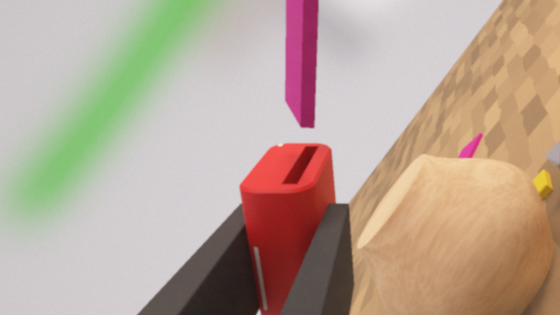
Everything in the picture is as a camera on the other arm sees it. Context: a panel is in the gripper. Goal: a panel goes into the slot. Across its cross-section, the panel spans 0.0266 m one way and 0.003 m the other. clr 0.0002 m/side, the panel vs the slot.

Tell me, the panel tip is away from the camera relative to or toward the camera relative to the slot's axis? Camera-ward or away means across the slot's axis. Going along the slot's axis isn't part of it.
Away
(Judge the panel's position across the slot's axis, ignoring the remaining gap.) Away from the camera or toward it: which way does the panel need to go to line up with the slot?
toward
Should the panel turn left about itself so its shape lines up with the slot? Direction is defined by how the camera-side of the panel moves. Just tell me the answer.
Yes
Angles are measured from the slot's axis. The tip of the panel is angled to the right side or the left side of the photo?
It is angled to the left side.
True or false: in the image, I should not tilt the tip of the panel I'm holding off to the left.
True
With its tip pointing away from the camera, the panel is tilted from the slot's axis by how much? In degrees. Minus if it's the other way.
-1
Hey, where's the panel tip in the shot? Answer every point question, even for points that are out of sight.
(298,114)
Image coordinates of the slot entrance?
(301,163)
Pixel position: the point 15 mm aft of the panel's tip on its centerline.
(299,45)
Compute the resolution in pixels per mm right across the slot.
4.4
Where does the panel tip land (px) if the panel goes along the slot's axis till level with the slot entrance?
(303,160)
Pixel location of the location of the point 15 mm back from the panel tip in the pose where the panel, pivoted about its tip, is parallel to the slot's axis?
(291,45)
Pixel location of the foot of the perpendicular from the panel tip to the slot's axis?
(296,116)
